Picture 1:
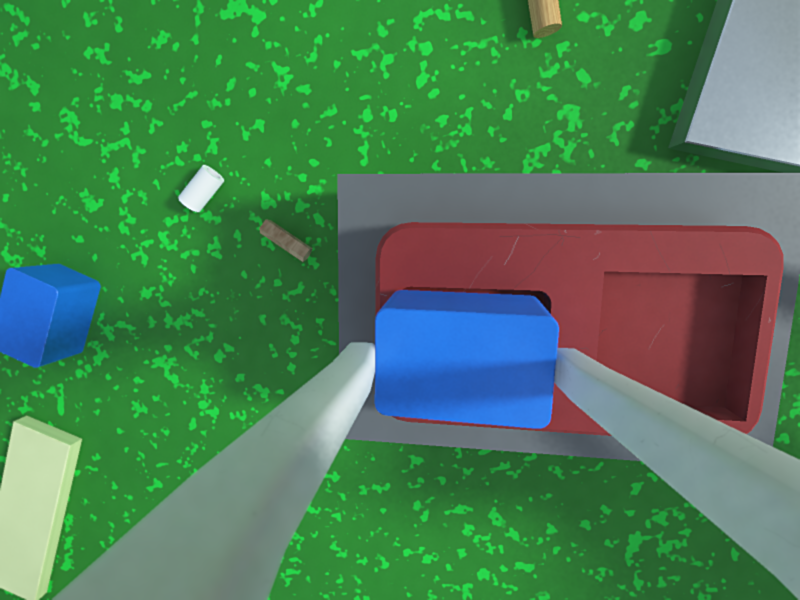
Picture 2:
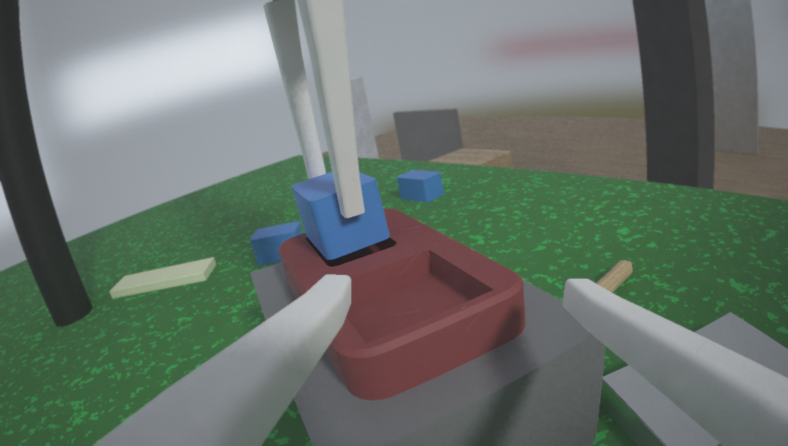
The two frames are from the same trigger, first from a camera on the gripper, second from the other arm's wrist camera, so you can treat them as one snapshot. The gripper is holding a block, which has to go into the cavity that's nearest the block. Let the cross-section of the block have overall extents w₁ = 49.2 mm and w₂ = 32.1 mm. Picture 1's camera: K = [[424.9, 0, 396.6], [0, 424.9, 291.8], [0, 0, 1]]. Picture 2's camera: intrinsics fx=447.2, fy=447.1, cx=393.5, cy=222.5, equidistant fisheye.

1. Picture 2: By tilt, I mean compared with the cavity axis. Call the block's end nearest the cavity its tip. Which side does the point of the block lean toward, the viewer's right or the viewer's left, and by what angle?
The viewer's right, 3°

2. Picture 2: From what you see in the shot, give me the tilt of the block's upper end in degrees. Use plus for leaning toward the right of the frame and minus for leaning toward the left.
-3°

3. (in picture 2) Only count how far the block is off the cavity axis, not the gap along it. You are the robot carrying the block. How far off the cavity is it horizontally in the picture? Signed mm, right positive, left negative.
-1 mm

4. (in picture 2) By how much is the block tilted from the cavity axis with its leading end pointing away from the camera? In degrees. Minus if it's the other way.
-1

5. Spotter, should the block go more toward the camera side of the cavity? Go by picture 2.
Yes

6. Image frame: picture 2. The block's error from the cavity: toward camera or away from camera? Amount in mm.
Away from camera, 3 mm.

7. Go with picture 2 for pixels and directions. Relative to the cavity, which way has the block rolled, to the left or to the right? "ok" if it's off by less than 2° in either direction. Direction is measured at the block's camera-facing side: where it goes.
ok

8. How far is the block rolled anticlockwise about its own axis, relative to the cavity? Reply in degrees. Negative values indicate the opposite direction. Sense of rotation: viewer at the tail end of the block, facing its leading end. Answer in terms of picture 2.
0
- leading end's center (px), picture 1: [462, 338]
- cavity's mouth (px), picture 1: [471, 338]
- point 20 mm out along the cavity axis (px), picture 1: [474, 355]
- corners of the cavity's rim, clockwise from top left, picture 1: [397, 286], [552, 290], [545, 390], [396, 381]
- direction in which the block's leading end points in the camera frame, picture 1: [0.15, -0.19, 0.97]
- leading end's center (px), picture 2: [345, 236]
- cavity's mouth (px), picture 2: [347, 240]
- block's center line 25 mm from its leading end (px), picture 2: [331, 189]
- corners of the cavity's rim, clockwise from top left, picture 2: [303, 236], [361, 218], [399, 244], [329, 268]
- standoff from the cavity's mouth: 1 mm
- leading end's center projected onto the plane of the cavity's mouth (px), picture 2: [345, 238]
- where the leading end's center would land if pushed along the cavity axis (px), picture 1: [462, 337]

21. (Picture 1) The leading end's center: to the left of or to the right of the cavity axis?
left

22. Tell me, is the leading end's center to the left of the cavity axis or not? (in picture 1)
yes
